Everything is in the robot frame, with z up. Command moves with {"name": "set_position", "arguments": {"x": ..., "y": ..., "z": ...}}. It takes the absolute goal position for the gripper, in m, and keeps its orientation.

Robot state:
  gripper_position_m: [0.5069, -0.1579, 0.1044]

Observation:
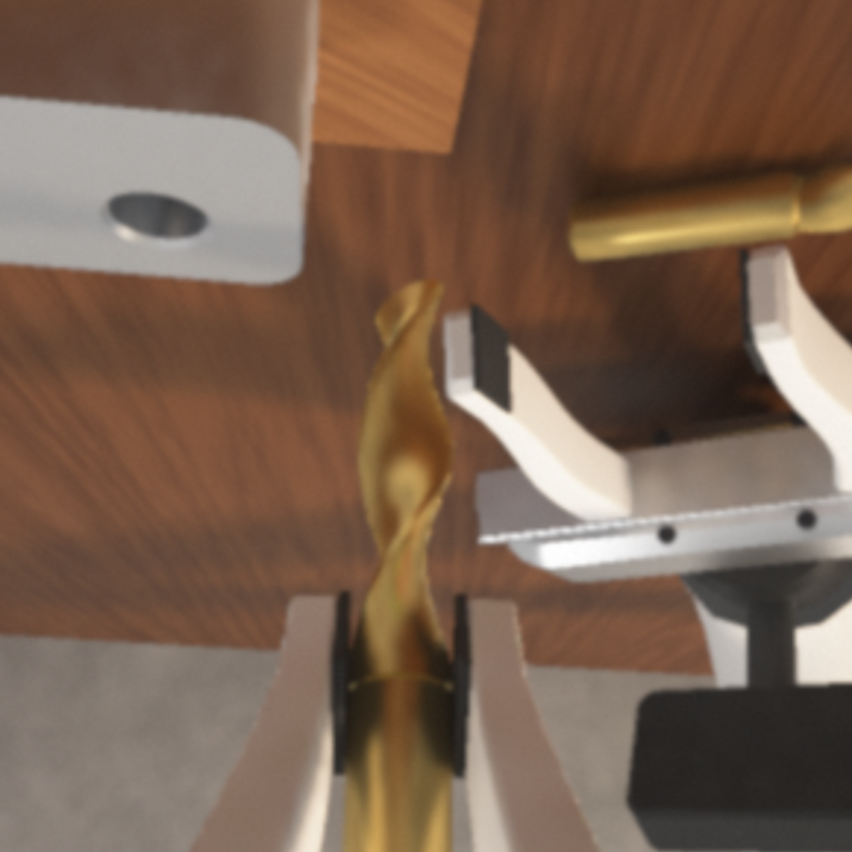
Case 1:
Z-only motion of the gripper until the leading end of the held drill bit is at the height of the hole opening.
{"name": "set_position", "arguments": {"x": 0.5069, "y": -0.1579, "z": 0.0991}}
